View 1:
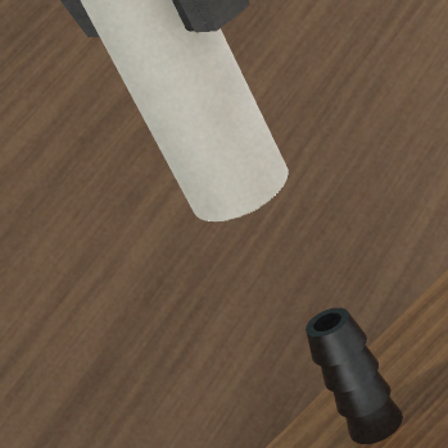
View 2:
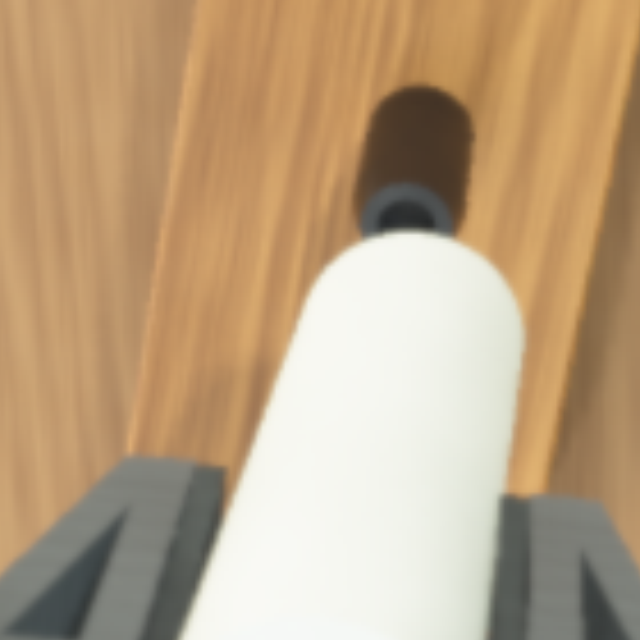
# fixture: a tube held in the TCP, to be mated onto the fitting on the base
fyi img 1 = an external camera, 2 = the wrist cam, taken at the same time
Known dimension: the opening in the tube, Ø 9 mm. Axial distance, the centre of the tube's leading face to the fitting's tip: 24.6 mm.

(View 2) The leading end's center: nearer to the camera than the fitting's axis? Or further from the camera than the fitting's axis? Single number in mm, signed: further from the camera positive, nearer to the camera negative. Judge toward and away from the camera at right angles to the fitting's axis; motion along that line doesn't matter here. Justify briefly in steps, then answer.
View 2: leading end at [412, 337], fitting at [406, 227]
View 1: leading end at [241, 191], fitting at [327, 322]
Let g be the gap along the axis, d the offset away from view 2's camera, and s the offset to the right in view 2
s ≈ 1.6 mm
In view 2 it looks 6.8 mm out along the axis: 0.37 g + 0.93 d - 0.01 s = 6.8
In view 1 it looks 21.1 mm out along the axis: 0.86 g + 0.29 d + 0.42 s = 21.1
Solving: g = 24.6 mm, d = -2.4 mm
Final answer: -2.4

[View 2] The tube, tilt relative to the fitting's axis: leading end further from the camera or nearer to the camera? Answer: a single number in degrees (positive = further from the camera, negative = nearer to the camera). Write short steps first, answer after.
Leading end at [412, 337]
30 mm back along its center line: [362, 543]
If it were straight, that would be at [380, 569]
The difference has a component of 23.0 px nearer to the camera
At about 17.15 px/mm, that's 23.0 / 17.15 = 1.3 mm
Its rear end leans asin(1.3 / 30) = 2° that way, so its leading end points further from the camera
Final answer: +2

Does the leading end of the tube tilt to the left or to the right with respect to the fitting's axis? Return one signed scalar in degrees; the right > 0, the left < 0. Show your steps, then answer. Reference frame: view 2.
Leading end at [412, 337]
30 mm back along its center line: [362, 543]
If it were straight, that would be at [380, 569]
The difference has a component of 22.2 px to the left
At about 19.13 px/mm, that's 22.2 / 19.13 = 1.2 mm
Its rear end leans asin(1.2 / 30) = 2° that way, so its leading end points to the right
Final answer: +2

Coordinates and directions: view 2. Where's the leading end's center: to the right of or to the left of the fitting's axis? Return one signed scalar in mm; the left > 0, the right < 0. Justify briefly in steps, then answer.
Leading end at [412, 337], fitting at [406, 227]
Gap along the axis ≈ 24.6 mm
Pushed straight on, it lands at [432, 199]
Its miss has a component of 21.7 px to the right
Scale that way ≈ 13.81 px/mm
Offset = 21.7 / 13.81 = 1.6 mm
Final answer: -1.6

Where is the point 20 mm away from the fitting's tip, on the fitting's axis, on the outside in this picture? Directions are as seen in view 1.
[273, 209]

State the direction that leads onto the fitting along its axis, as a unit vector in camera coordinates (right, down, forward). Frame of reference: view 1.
[0.35, 0.81, 0.47]

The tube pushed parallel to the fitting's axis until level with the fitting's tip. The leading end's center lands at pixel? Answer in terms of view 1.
[309, 331]
